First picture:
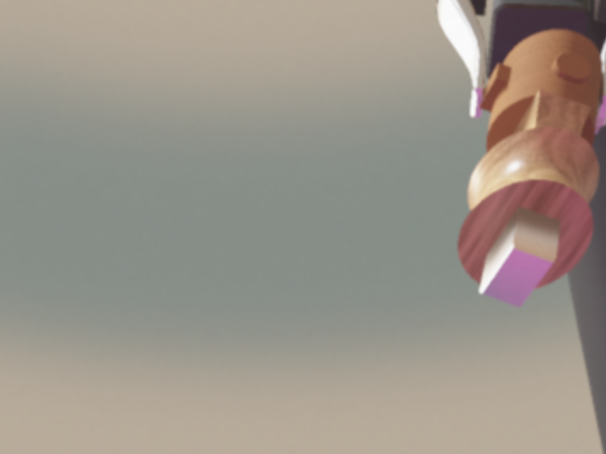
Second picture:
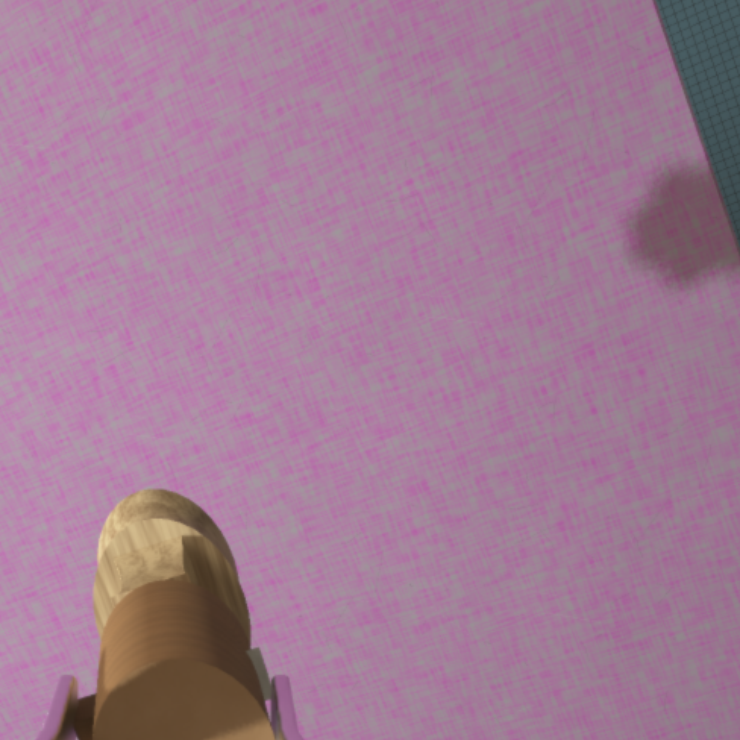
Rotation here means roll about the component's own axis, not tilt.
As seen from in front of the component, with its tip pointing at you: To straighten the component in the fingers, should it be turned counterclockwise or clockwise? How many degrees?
17° counterclockwise
